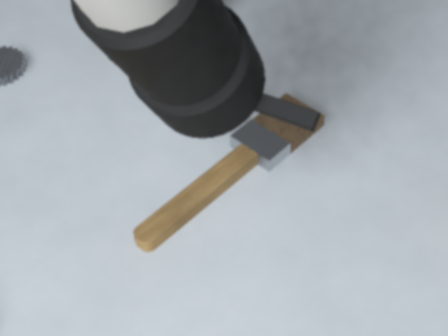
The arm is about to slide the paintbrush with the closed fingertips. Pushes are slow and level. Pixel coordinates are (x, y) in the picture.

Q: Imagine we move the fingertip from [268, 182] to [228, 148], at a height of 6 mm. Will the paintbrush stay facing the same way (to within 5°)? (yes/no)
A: no
